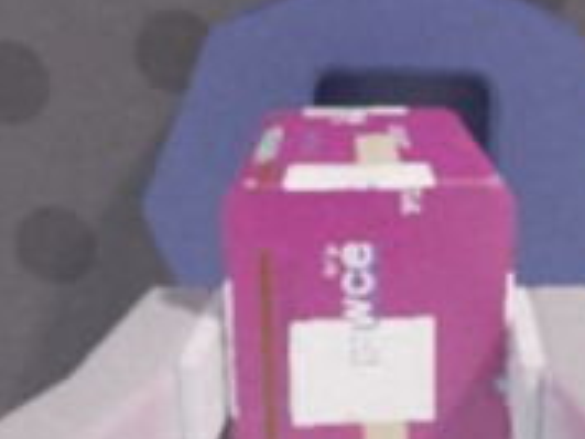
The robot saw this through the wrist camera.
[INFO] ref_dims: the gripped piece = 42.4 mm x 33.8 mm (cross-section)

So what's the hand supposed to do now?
Tilt the gripped piece's tail end 4.3 degrees to the left and 3.6 degrees away from the viewer, pivoting on its leading end. Shift the gripped piece 5.2 mm to the right and 1.2 mm toward the viewer. Then slide it straight in.
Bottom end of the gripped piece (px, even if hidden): (363, 230)
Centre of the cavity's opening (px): (399, 184)
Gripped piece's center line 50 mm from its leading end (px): (370, 333)
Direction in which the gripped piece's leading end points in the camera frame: [-0.08, -0.21, 0.97]
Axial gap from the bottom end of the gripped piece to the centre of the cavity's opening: 28.9 mm
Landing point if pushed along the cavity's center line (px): (372, 186)
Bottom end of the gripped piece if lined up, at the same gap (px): (394, 229)
